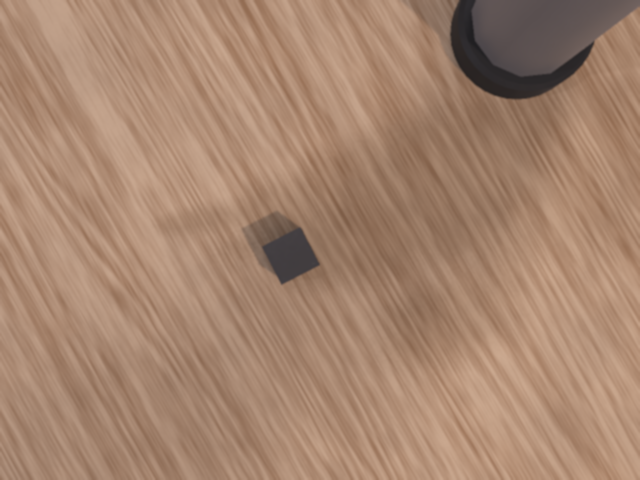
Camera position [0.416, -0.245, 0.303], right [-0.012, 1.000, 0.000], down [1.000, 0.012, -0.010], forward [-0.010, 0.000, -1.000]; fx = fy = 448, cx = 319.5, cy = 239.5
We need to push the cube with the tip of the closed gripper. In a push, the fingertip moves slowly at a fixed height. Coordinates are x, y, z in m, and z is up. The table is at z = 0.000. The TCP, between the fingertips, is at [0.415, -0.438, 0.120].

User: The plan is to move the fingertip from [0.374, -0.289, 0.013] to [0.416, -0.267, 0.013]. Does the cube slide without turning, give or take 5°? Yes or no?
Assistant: Yes
